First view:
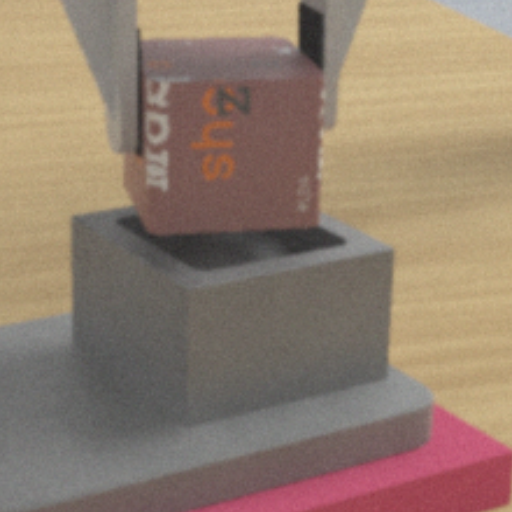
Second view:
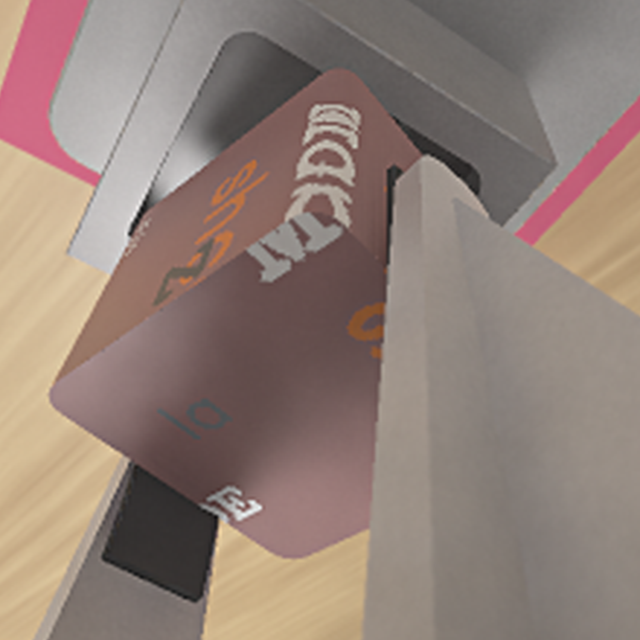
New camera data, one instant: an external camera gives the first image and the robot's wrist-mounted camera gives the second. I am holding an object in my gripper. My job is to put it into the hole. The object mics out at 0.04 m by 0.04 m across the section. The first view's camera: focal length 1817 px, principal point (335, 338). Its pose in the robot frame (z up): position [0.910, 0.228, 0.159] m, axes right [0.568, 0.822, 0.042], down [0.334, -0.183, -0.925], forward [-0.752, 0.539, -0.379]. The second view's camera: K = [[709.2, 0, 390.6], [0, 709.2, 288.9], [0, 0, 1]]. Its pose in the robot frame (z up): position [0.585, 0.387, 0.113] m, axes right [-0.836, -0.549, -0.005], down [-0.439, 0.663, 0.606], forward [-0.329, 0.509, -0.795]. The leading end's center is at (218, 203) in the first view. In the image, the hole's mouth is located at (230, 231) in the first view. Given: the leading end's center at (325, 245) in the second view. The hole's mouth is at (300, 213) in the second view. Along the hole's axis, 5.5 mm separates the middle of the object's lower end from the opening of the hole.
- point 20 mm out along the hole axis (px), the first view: (232, 148)
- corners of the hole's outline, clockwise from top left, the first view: (109, 218), (258, 194), (354, 243), (199, 273)
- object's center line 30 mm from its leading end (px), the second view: (305, 390)
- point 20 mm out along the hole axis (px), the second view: (283, 292)
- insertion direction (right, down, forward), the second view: [0.00, -0.61, 0.80]
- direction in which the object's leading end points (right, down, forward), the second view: [0.00, -0.61, 0.80]
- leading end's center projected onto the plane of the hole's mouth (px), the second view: (328, 225)
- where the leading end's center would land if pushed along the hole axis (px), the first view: (218, 225)

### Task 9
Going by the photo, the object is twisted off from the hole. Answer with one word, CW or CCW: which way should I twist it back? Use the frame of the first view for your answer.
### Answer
CCW

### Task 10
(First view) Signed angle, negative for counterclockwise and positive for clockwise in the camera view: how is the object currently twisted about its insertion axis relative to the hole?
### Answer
19°

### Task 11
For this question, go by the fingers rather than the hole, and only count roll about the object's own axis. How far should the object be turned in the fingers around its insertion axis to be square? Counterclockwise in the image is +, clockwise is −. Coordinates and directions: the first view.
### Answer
8°

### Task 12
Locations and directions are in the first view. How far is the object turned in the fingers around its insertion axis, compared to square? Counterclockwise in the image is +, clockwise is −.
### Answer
-8°

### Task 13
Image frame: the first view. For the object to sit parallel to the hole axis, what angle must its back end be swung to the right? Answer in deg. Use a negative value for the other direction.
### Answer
0

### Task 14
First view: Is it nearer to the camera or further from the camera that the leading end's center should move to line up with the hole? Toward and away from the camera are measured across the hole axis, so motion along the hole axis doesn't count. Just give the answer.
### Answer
nearer

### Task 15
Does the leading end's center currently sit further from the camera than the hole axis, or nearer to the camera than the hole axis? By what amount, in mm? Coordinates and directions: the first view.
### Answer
further, 4 mm

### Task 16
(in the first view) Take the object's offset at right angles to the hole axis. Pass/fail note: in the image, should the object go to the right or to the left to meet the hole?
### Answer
To the right

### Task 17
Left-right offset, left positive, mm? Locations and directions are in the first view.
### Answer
3 mm

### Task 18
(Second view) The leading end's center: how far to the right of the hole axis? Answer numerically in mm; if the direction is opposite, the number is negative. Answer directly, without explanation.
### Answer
5

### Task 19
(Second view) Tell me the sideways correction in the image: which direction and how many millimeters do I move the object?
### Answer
Left, 5 mm
